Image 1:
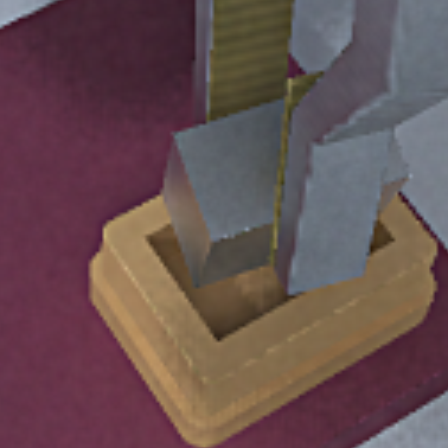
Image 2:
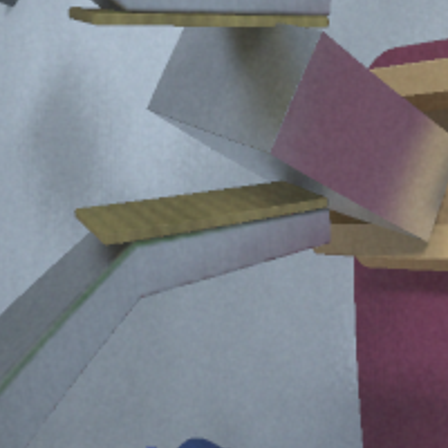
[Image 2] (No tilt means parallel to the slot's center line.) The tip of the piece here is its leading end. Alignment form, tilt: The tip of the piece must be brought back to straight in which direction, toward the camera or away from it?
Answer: The tip must be brought back 6° toward the camera.
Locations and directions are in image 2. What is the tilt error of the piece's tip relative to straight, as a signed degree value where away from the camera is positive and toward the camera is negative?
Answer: +6°
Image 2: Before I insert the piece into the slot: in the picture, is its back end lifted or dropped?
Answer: Lifted
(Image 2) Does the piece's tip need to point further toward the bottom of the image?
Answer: No
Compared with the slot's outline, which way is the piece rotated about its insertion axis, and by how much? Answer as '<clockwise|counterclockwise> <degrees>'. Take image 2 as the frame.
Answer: clockwise 12
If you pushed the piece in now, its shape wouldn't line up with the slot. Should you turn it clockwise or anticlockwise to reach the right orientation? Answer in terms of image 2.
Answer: Turn it anticlockwise.
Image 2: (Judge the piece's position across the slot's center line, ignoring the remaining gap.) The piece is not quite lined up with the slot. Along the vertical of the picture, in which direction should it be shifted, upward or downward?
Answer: Upward
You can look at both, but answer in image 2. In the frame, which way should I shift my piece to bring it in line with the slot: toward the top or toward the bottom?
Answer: top
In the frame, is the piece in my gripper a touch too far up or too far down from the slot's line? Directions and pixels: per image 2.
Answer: down
